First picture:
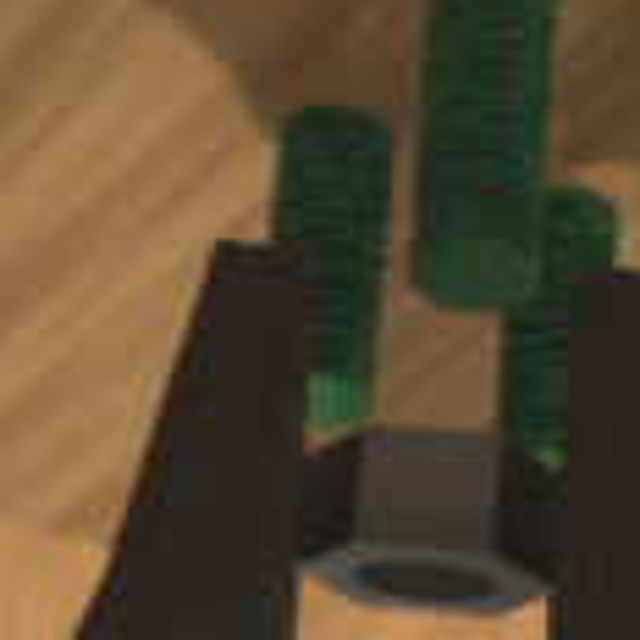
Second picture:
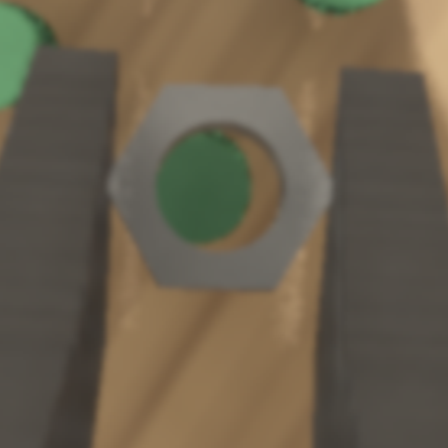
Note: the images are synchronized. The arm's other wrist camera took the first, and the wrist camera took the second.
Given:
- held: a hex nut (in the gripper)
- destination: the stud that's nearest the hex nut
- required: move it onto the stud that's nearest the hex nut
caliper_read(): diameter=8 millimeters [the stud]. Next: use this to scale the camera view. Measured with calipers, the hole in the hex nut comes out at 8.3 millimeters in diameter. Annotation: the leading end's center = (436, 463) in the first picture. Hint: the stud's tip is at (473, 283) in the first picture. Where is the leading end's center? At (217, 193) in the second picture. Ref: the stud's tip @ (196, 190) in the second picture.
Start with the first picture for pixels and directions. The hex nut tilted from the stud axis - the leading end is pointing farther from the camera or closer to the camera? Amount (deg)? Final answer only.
7° closer

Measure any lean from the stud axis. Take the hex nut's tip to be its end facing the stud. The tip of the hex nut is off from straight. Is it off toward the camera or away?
toward

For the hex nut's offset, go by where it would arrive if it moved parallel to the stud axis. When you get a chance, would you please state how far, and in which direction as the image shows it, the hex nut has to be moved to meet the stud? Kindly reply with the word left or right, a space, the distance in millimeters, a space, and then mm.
right 1.5 mm

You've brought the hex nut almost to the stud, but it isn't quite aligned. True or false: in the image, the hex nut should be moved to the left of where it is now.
False
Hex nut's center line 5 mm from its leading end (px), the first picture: (428, 550)
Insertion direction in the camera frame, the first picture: [0.07, -0.85, 0.52]
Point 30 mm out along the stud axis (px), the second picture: (190, 218)
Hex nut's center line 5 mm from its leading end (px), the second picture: (219, 188)
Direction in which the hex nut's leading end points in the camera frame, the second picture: [-0.01, 0.17, 0.99]
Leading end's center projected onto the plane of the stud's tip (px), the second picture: (218, 184)
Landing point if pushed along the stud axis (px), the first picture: (448, 286)

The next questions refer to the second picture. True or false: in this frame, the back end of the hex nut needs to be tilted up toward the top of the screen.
False

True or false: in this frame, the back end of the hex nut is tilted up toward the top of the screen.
True

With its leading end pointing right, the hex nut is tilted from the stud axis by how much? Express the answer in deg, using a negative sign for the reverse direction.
-2
